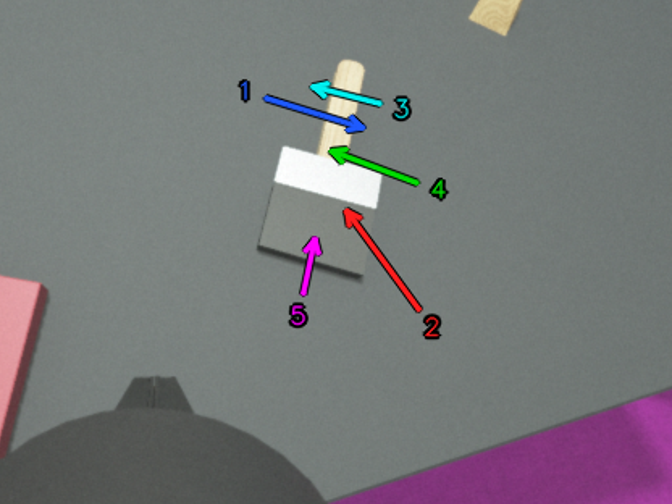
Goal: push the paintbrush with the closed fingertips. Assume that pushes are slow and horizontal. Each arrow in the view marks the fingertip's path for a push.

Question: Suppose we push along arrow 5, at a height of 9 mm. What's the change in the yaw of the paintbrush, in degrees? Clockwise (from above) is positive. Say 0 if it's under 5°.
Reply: 0
